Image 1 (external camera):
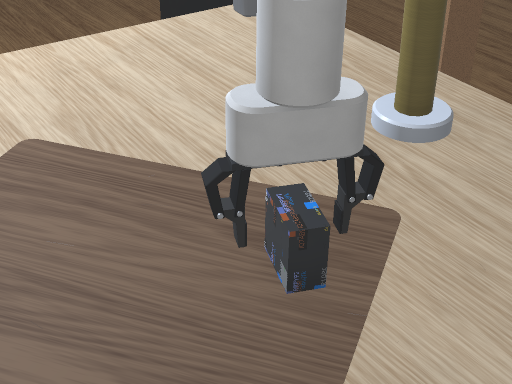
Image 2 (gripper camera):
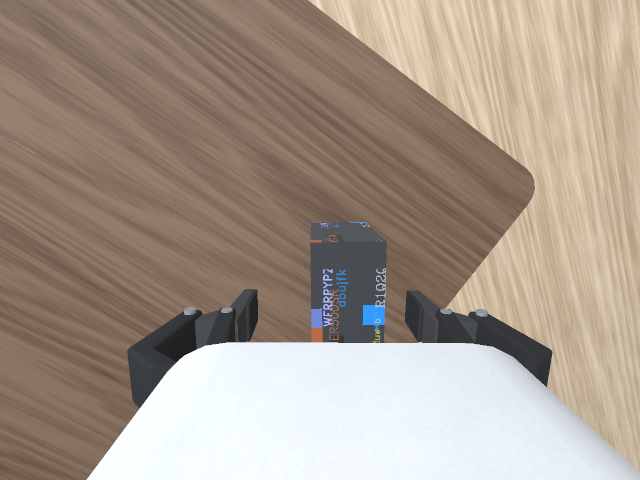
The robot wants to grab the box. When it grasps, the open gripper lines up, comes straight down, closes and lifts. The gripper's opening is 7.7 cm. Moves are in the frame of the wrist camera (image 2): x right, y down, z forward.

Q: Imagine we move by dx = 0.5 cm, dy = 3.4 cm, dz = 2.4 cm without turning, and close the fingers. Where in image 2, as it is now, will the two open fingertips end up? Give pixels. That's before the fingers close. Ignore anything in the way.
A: (273, 354) and (402, 354)

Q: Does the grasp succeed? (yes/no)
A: no

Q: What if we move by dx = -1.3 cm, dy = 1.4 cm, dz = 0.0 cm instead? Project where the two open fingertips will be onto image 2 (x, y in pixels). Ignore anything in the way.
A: (232, 332) and (379, 333)

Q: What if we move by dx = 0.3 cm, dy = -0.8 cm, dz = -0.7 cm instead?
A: (261, 292) and (415, 293)
